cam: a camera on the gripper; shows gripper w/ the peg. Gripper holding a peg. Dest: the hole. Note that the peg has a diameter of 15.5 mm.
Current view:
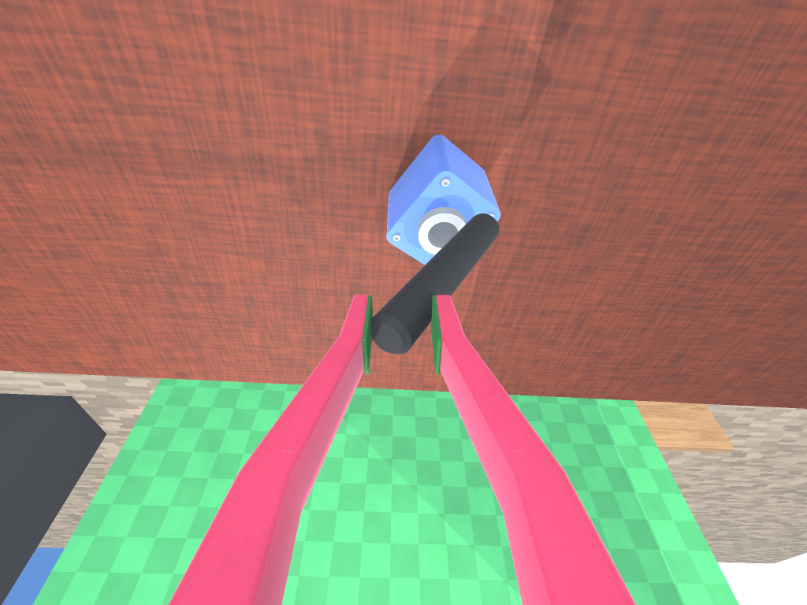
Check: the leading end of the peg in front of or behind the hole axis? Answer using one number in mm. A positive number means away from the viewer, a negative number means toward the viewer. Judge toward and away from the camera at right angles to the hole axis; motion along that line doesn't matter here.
-4.6
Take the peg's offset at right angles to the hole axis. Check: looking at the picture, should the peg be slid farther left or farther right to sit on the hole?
Farther left
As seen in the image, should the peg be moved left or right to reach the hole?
Left
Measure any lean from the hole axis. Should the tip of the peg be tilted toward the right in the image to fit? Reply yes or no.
no
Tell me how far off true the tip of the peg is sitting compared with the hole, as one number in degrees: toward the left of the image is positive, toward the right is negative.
-25°
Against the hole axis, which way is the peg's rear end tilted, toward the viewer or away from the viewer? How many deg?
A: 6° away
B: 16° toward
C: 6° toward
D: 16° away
B
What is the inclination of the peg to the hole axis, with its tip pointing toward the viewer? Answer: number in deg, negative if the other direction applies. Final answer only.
-16
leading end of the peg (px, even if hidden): (485, 227)
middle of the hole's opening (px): (443, 235)
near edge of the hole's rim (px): (439, 222)
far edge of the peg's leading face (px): (485, 237)
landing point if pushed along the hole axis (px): (482, 217)
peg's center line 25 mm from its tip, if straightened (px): (494, 256)
